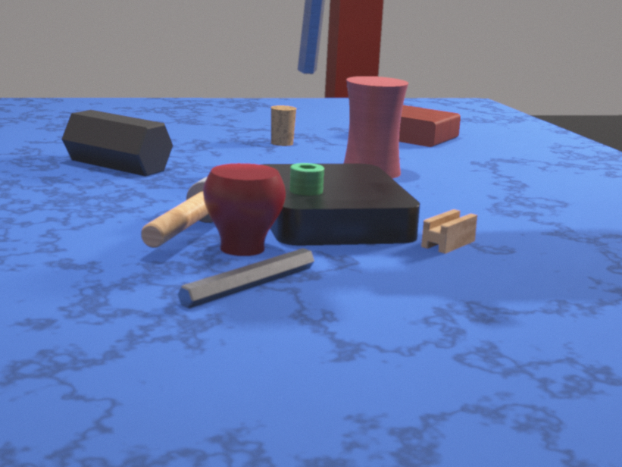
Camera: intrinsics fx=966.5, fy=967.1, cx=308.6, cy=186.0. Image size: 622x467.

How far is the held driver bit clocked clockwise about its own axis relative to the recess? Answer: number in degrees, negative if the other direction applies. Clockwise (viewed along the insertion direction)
0
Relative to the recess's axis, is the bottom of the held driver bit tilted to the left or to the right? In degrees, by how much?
Left, 3 deg
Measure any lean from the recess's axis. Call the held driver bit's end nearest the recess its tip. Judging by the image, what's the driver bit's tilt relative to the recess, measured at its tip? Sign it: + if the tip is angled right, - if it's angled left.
-3°
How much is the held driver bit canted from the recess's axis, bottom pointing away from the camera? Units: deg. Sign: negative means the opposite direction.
14
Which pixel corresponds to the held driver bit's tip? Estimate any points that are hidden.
[306, 71]
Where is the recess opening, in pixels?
[307, 166]
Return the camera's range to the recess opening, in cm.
49.7 cm
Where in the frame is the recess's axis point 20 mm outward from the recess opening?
[309, 128]
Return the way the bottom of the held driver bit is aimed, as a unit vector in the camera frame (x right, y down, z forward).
[-0.11, 0.87, 0.49]
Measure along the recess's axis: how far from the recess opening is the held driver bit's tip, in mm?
49.4 mm
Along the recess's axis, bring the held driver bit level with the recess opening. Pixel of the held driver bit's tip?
[302, 167]
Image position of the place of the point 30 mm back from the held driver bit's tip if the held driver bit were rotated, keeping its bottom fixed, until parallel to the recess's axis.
[310, 10]
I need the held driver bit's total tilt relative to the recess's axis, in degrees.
15 deg
